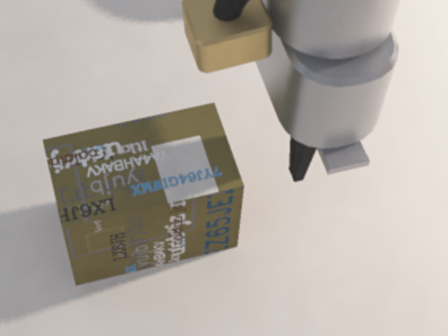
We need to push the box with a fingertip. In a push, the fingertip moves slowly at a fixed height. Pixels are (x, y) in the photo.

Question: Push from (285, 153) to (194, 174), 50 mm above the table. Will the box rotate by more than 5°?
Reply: No.
